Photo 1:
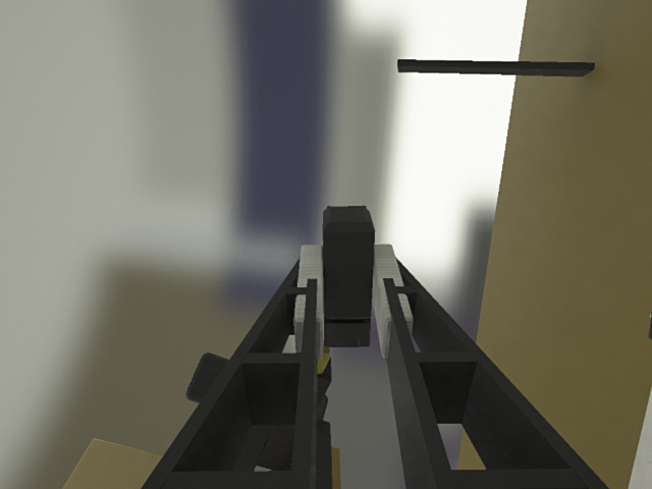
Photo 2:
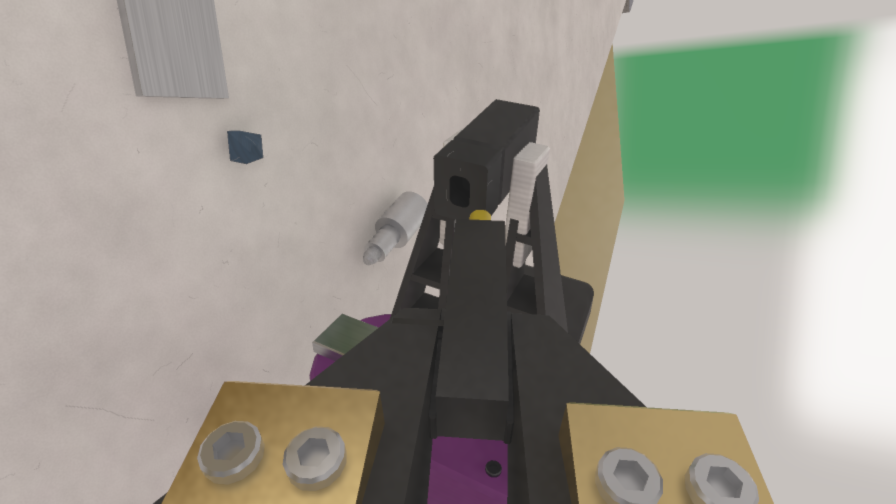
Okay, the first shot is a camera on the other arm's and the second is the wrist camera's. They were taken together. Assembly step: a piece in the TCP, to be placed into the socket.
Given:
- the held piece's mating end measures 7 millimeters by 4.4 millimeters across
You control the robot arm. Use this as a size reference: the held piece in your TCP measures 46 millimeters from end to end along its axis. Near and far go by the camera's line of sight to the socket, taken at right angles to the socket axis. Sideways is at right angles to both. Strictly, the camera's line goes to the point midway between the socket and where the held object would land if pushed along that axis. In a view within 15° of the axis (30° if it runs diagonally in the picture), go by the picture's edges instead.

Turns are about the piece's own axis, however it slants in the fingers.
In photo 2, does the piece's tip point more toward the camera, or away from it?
away
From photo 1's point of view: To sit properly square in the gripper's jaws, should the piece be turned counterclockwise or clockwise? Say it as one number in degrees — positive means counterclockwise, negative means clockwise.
0
